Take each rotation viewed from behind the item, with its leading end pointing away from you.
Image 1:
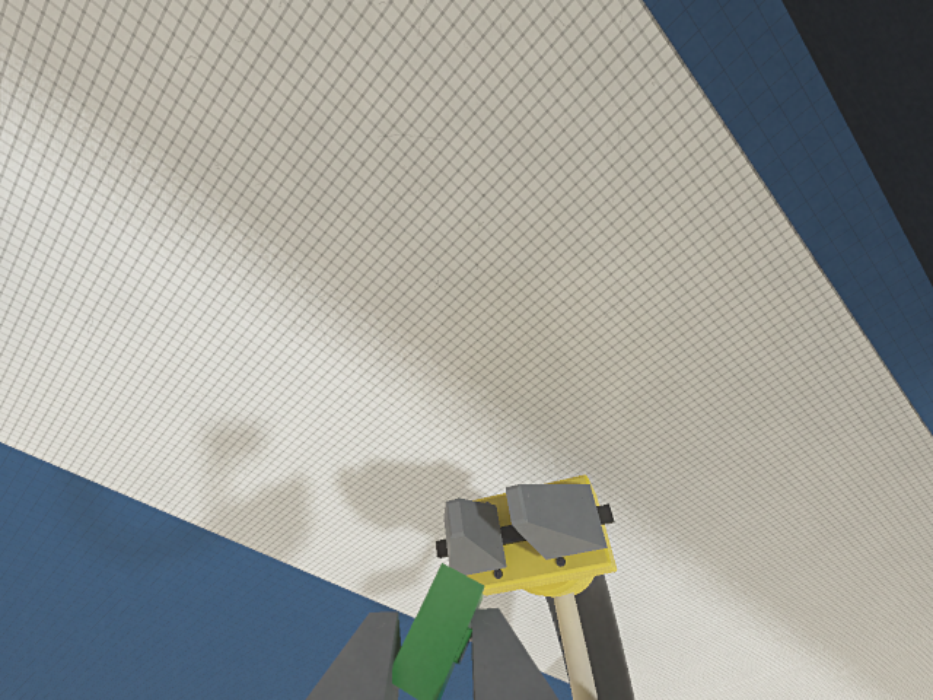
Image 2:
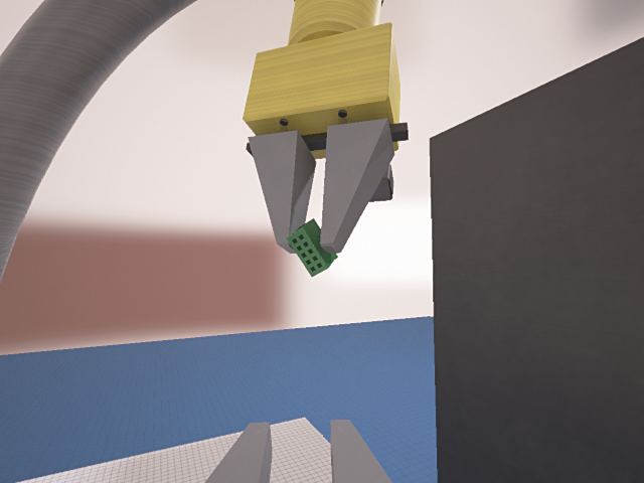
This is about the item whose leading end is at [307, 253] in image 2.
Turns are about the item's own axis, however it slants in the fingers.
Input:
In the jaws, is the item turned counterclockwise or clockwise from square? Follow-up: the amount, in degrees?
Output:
clockwise, 28°
